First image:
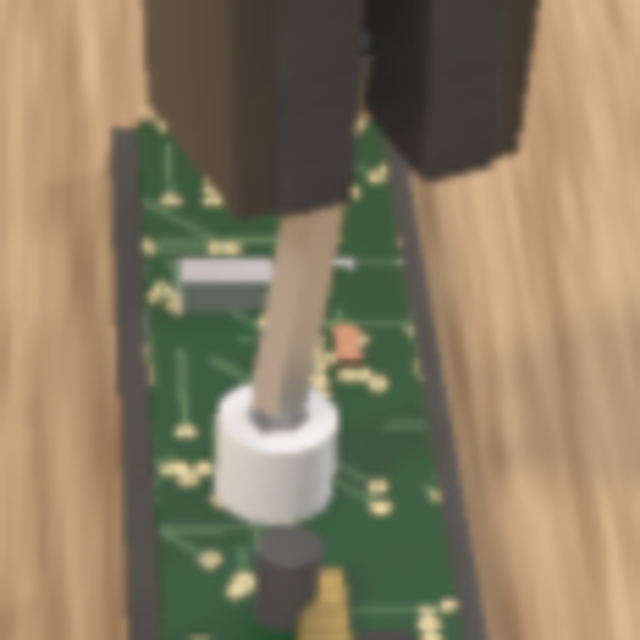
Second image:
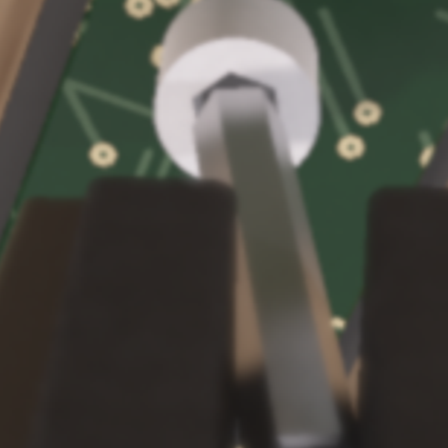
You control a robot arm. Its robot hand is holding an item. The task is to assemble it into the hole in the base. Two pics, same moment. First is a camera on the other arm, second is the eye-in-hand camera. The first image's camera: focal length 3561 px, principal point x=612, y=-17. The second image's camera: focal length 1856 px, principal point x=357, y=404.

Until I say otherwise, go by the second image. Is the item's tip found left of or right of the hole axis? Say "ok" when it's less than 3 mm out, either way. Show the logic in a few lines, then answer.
Tip at x=237, y=122, hole at x=237, y=114
Gap along the axis ≈ 1.4 mm
Pushed straight in, it lands at x=237, y=113
Its miss has a component of 0.6 px right
Scale that way ≈ 16.07 px/mm
Offset = 0.6 / 16.07 = 0.0 mm
=> ok
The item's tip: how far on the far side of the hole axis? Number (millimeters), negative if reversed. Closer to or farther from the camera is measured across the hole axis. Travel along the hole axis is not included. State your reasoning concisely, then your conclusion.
The second image: tip at x=237, y=122, hole at x=237, y=114
The first image: tip at x=278, y=402, hole at x=277, y=416
Let g be the gap along the axis, d the offset away from the second image's camera, and s the offset to the right in the second image
s ≈ 0.0 mm
In the second image it looks 0.5 mm out along the axis: 0.44 g + 0.9 d = 0.5
In the first image it looks 1.2 mm out along the axis: 0.8 g - 0.55 d + 0.25 s = 1.2
Solving: g = 1.4 mm, d = -0.1 mm
=> -0.1
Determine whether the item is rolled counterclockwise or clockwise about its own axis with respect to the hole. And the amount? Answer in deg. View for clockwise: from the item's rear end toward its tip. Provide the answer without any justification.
21 deg counterclockwise
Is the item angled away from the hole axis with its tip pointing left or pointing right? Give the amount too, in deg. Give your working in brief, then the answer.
Tip at x=237, y=122
30 mm back along its center line: x=292, y=399
If it were straight, that would be at x=225, y=396
The difference has a component of 67.0 px right
At about 20.59 px/mm, that's 67.0 / 20.59 = 3.3 mm
Its rear end leans asin(3.3 / 30) = 6° that way, so its tip points left
=> 6 deg left
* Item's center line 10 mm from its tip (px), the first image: x=295, y=307
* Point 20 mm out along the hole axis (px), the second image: x=229, y=278
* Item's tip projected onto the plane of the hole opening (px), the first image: x=277, y=415
